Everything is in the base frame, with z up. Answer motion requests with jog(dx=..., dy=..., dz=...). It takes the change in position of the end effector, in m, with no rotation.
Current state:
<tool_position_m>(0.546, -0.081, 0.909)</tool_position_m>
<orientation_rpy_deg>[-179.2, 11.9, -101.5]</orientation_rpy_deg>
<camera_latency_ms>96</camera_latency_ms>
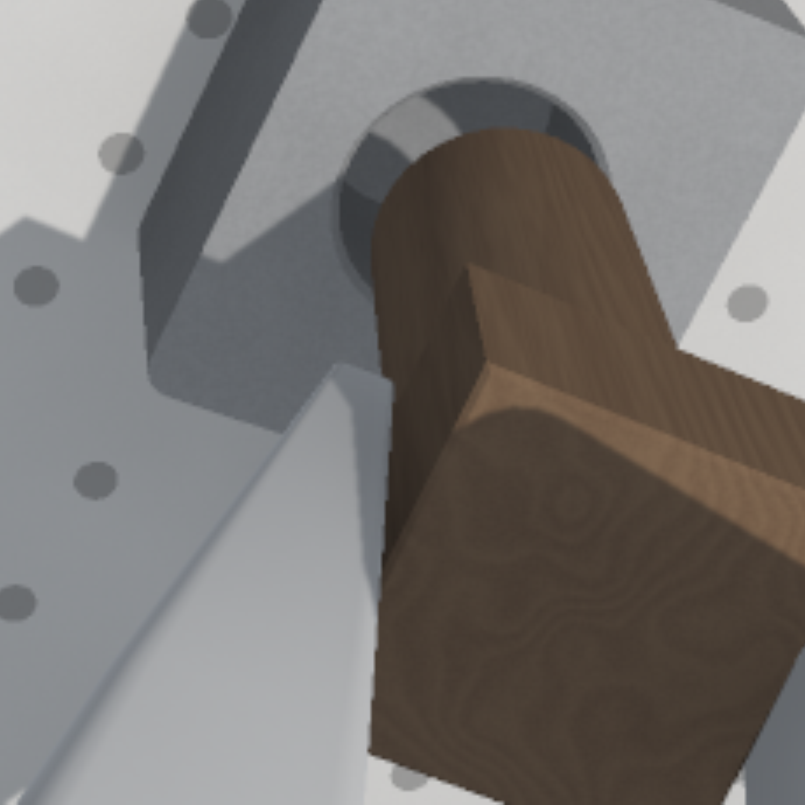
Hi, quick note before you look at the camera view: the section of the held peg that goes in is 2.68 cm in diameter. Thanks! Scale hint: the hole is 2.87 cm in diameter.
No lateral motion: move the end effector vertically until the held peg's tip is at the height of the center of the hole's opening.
jog(dx=0.000, dy=0.000, dz=-0.011)
